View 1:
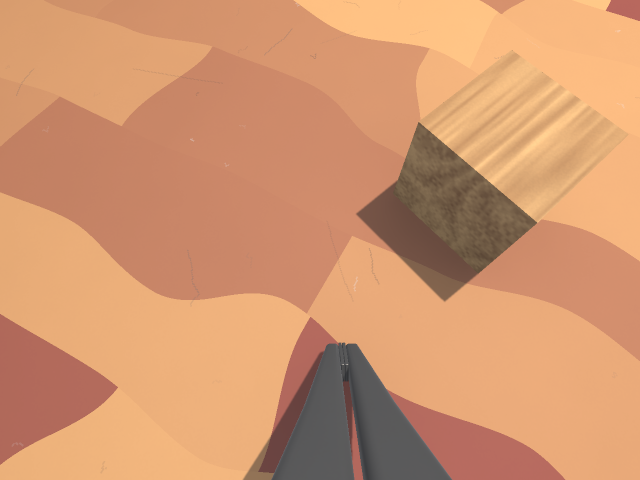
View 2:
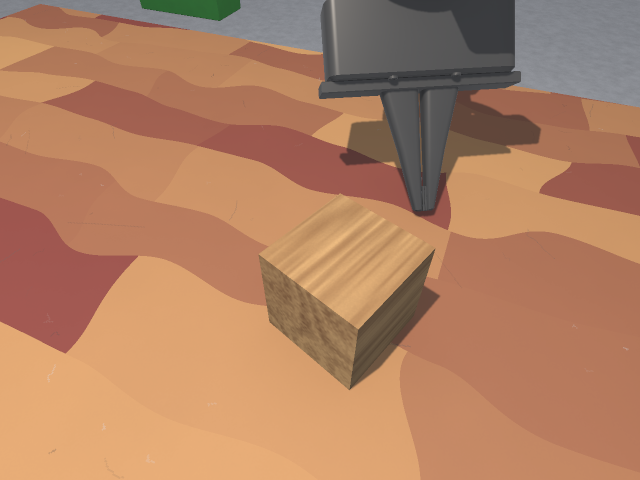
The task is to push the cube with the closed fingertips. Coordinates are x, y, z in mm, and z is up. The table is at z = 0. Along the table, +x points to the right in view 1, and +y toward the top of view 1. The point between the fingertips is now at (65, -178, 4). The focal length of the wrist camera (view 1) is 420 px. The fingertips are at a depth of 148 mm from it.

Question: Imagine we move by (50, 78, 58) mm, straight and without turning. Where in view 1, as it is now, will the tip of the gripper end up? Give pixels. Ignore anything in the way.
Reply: (514, 54)

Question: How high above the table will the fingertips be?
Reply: 62 mm

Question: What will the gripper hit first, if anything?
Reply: The cube
